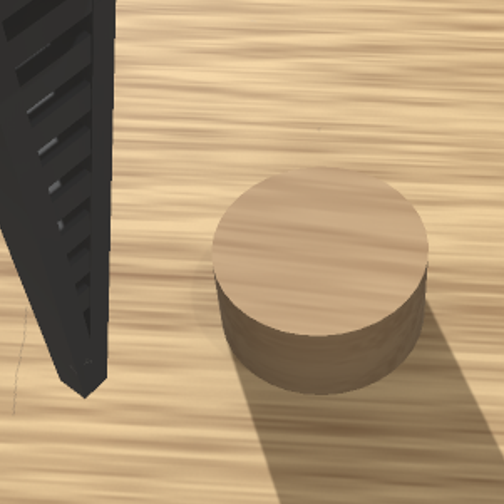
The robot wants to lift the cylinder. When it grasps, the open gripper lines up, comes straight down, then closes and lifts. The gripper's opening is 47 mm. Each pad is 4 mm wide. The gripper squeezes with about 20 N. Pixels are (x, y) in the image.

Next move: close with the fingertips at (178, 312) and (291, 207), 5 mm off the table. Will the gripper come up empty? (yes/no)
yes
